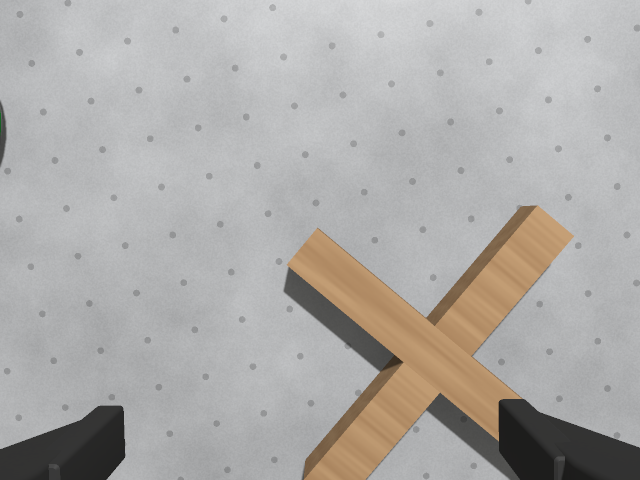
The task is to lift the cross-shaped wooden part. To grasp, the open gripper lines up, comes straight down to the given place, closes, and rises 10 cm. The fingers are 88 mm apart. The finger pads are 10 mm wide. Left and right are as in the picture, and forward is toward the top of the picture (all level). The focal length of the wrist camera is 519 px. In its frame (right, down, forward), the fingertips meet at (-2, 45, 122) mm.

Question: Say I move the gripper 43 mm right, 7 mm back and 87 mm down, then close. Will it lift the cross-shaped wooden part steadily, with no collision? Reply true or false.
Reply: true

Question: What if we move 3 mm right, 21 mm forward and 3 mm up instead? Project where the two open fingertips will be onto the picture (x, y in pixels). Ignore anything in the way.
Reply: (129, 347) and (515, 340)

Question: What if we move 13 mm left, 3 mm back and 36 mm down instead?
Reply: (128, 391) and (415, 386)

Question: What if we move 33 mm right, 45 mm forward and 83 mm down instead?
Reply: (288, 234) and (514, 229)

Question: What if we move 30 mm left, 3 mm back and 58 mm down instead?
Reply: (103, 373) and (355, 368)
